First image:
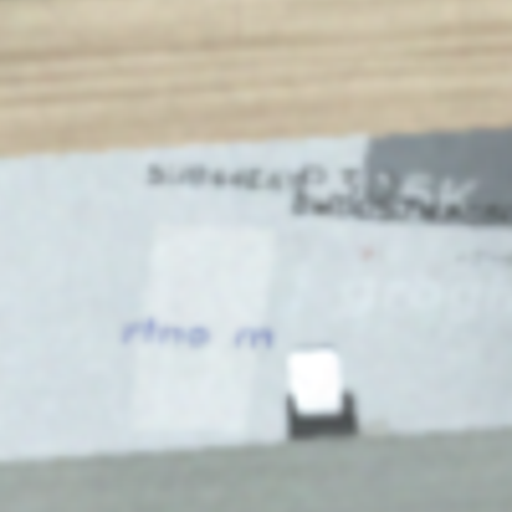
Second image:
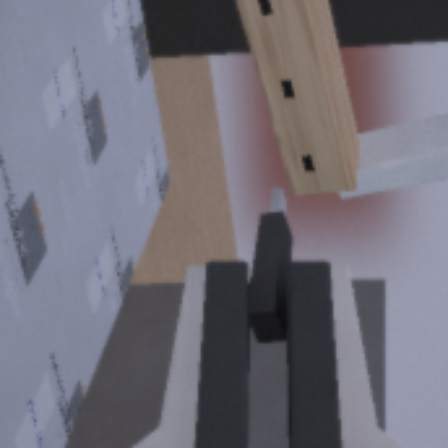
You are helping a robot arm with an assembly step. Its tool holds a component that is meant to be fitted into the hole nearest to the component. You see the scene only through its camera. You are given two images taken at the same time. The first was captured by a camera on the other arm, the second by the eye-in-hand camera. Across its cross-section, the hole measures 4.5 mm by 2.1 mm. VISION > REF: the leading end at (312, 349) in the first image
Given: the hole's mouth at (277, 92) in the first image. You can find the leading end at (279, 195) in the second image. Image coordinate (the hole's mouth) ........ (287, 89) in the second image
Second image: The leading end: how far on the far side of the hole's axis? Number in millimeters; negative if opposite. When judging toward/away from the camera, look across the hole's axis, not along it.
0.3

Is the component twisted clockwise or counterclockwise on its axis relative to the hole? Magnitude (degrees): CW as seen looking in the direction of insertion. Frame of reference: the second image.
Can't tell exactly from this view: probably between 12° clockwise and 18° counterclockwise. I'd look again from closer, or from another side.

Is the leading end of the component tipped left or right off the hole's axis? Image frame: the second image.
Left

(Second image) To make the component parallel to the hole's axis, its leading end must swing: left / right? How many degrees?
Right, 3°

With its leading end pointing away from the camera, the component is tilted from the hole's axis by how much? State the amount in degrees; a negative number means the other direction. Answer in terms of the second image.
-1

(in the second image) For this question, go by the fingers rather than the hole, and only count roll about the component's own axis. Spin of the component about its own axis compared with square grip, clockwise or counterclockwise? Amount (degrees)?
Unclear from this view: somewhere between 0° and 30° counterclockwise. A closer look or another angle would help.

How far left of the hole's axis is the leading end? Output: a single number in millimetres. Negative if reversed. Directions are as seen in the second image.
-1.8

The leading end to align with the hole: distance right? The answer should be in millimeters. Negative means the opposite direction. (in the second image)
-1.8

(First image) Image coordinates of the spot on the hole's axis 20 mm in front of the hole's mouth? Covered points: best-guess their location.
(295, 271)

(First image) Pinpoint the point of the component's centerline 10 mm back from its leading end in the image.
(323, 430)

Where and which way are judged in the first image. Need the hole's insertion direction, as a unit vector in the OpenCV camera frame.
[-0.04, -0.85, -0.53]

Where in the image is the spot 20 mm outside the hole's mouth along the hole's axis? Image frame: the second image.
(275, 159)

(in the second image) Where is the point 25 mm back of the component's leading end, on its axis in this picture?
(267, 314)

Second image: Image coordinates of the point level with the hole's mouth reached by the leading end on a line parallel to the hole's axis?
(297, 92)

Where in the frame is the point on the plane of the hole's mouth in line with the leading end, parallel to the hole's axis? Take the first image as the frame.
(288, 102)
